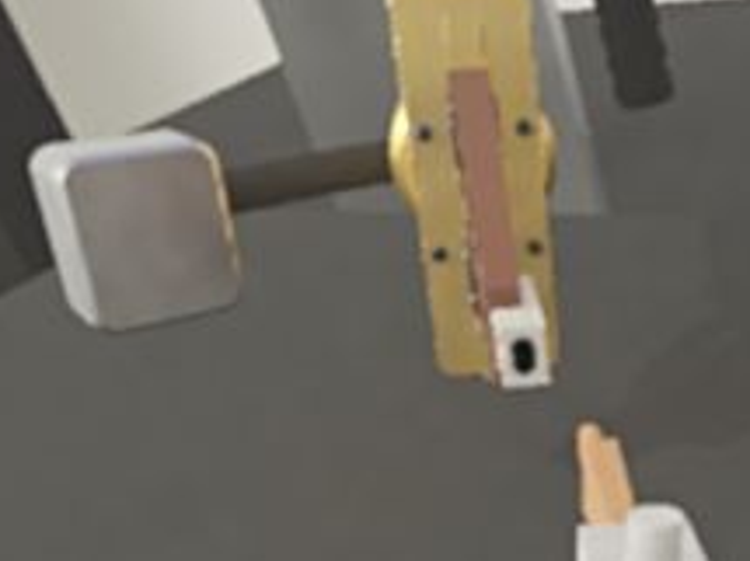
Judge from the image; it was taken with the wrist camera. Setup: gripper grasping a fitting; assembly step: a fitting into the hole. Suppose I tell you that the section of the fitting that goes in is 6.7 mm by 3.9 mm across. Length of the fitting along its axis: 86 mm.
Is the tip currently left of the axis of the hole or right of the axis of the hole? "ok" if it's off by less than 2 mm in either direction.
right
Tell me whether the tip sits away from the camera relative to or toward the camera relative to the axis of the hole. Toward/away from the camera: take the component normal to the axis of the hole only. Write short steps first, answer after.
Tip at [589, 442], hole at [523, 356]
Gap along the axis ≈ 10.4 mm
Pushed straight in, it lands at [582, 419]
Its miss has a component of 75.8 px away from the camera
Scale that way ≈ 5.08 px/mm
Offset = 75.8 / 5.08 = 14.9 mm
Answer: away
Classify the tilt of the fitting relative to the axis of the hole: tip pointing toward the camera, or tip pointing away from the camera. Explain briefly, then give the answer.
If it were straight, the fitting would be seen about 25° from end-on
It's seen about 20° from end-on
Its rear end leans 25 - 20 = 5° toward the camera, so its tip points away from the camera
Answer: away
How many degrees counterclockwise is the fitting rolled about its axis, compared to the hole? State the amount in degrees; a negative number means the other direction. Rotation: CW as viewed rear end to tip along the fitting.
-5
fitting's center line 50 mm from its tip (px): [626, 558]
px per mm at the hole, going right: 5.6
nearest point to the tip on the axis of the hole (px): [528, 376]
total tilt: 5 degrees
